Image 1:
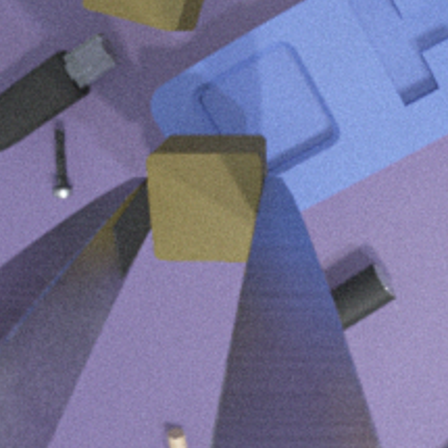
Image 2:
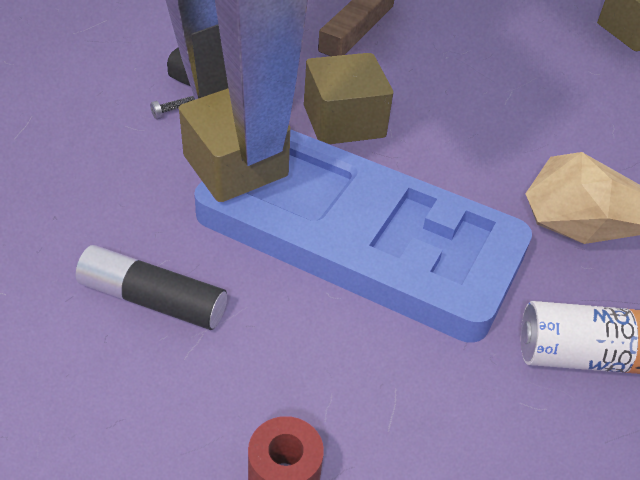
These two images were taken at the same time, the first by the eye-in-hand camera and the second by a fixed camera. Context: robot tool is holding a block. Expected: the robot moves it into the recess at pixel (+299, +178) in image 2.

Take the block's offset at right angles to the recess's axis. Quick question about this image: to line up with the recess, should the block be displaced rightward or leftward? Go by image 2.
It should be displaced rightward.
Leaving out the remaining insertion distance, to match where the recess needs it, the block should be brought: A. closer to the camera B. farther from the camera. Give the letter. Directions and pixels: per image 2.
A
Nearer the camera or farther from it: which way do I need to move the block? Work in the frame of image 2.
Nearer the camera.
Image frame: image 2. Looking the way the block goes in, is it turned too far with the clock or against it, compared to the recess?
With it
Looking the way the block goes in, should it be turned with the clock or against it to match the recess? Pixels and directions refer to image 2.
Against it
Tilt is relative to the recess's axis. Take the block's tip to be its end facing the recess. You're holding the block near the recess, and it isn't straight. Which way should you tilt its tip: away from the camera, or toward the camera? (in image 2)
toward
